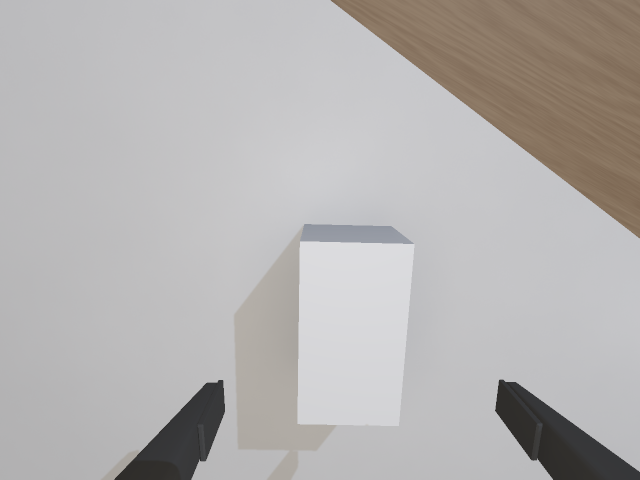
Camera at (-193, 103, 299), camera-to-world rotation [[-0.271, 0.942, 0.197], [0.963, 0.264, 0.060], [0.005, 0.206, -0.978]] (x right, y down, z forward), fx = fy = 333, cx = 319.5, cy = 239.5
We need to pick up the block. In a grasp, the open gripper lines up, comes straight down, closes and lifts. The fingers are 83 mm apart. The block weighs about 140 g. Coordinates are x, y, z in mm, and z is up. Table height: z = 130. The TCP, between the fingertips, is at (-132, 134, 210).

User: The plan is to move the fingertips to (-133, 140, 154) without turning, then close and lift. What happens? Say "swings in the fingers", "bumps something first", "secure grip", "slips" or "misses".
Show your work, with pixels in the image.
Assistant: Open fingertips: (270, 317) and (446, 317)
Their height above the table: 24 mm
Way in: clear.
The fingers overlap it by 18 mm from their tips.
Width at the pads: 44 mm
Once gripped, the pads press on it head-on.
Weight: about 140 g
Center of mass: (348, 317), 3 mm horizontally from the middle of where it's gripped
The pads can hold that.
Answer: secure grip

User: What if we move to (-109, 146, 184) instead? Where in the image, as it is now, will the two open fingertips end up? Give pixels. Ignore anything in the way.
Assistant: (261, 407) and (470, 407)

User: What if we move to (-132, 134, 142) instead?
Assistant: (261, 306) and (426, 306)
